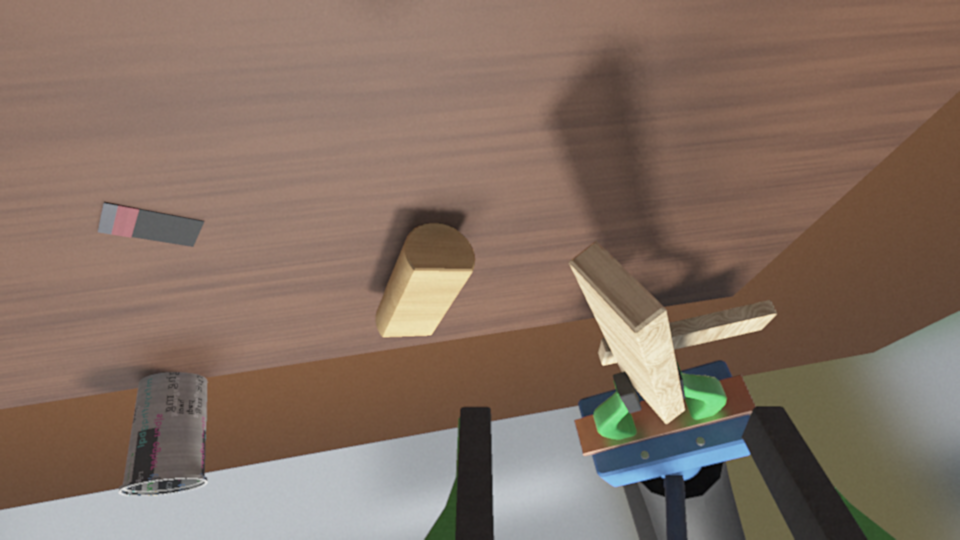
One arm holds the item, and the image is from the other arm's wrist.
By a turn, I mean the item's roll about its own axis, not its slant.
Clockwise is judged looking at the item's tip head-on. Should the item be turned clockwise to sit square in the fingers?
yes
